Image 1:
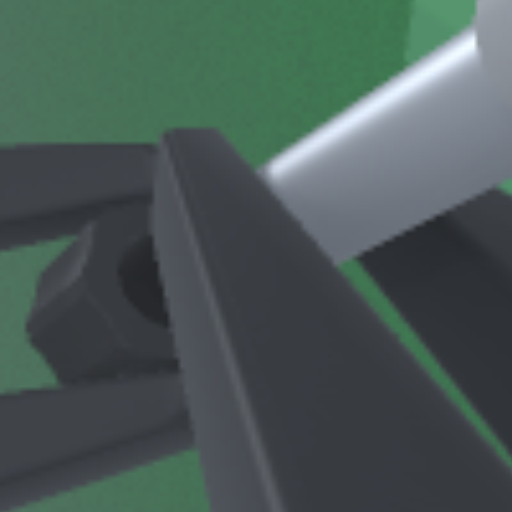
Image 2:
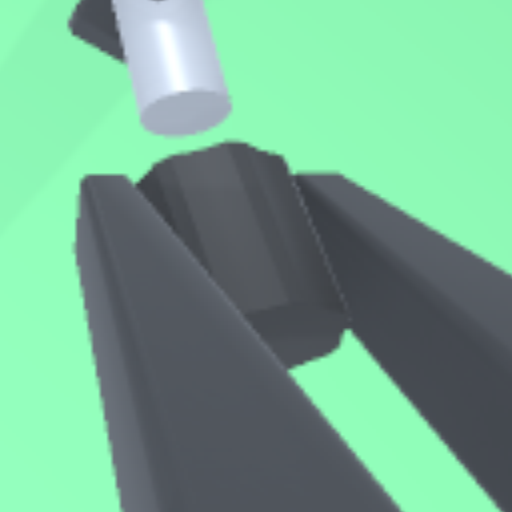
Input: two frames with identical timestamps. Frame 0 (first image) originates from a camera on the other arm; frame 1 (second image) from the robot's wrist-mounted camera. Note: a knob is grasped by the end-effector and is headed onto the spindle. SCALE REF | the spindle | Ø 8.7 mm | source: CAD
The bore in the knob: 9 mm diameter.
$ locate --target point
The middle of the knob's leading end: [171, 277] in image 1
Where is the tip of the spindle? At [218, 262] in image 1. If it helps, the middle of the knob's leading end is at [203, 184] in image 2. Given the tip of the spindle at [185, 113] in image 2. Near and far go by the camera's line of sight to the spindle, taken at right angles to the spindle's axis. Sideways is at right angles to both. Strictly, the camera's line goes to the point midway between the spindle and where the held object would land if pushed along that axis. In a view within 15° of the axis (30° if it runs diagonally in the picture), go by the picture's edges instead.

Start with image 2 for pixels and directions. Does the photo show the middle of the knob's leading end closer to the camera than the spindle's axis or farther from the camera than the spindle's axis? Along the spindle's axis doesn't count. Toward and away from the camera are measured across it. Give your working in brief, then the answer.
Image 2: leading end at [203, 184], spindle at [185, 113]
Image 1: leading end at [171, 277], spindle at [218, 262]
Let g be the gap along the axis, d the offset away from image 2's camera, and s the offset to the right in image 2
s ≈ -0.1 mm
In image 2 it looks 7.1 mm out along the axis: 0.86 g + 0.52 d = 7.1
In image 1 it looks 3.9 mm out along the axis: 0.37 g - 0.57 d + 0.73 s = 3.9
Solving: g = 9.0 mm, d = -1.2 mm
=> closer
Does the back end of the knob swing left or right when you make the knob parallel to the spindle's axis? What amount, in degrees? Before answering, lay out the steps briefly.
Leading end at [203, 184]
10 mm back along its center line: [236, 273]
If it were straight, that would be at [226, 276]
The difference has a component of 10.3 px right
At about 11.49 px/mm, that's 10.3 / 11.49 = 0.9 mm
Its back end leans asin(0.9 / 10) = 5° that way, so its leading end points left
=> 5° left
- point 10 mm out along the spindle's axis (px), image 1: [180, 284]
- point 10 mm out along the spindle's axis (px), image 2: [207, 199]
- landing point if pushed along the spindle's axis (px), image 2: [183, 108]
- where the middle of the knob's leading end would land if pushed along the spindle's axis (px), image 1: [205, 256]
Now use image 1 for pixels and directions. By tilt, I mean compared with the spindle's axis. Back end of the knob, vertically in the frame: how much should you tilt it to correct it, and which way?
3°, up
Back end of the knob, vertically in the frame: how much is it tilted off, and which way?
3°, down
